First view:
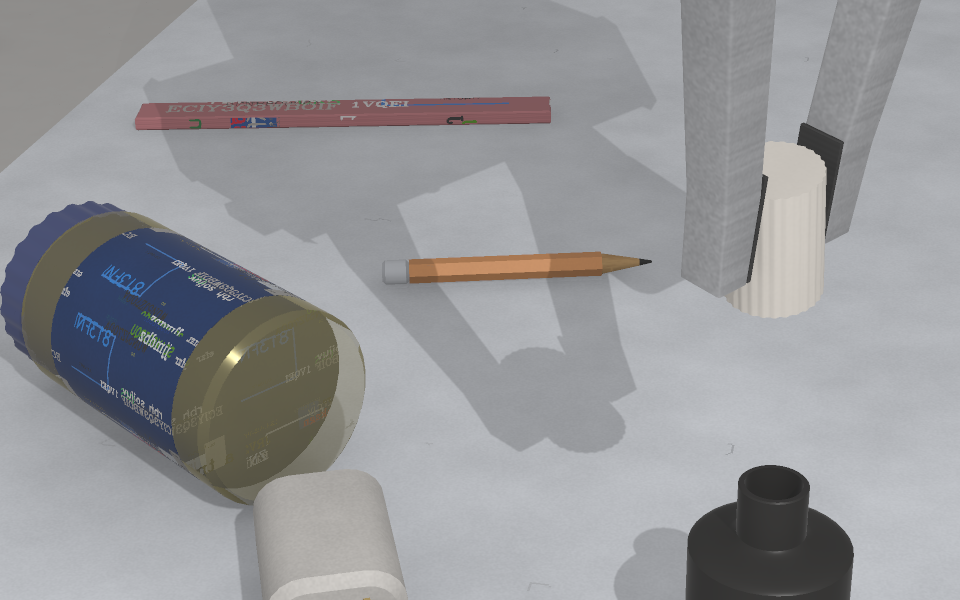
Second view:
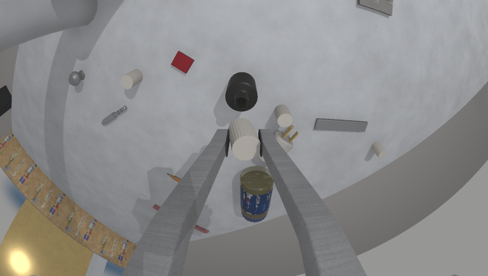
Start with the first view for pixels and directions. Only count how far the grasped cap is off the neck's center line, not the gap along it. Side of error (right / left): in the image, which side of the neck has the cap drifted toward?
Left

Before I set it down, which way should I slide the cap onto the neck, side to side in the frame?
Right

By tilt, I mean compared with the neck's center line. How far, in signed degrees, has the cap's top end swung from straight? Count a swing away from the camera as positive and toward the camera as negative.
-10°

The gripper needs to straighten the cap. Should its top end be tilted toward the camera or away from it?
away

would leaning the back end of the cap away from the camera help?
yes

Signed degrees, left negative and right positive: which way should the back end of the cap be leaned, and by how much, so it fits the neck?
+3°

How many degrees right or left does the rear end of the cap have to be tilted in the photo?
3° right.

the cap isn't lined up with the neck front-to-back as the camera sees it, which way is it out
back, away from the camera
